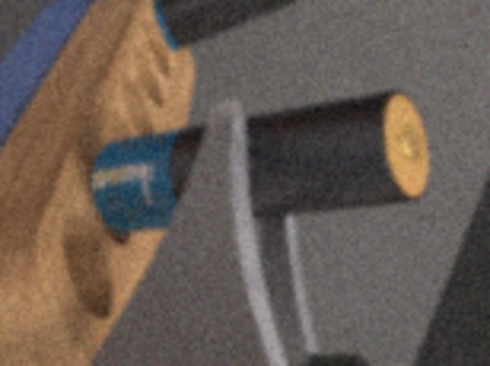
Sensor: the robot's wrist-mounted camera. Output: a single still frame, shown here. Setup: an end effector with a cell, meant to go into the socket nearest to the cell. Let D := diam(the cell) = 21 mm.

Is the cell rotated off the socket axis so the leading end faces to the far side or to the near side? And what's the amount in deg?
23 degrees to the far side
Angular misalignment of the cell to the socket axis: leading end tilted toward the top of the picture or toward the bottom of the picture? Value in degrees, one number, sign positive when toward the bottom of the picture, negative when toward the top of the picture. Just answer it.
-10
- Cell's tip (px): [122, 185]
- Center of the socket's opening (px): [109, 200]
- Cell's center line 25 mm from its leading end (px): [212, 173]
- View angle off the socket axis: 71 degrees
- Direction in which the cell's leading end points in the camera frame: [-0.84, 0.21, 0.50]
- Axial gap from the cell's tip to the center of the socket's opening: 5.8 mm
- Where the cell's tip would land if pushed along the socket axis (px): [98, 195]
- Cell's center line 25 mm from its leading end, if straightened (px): [223, 146]
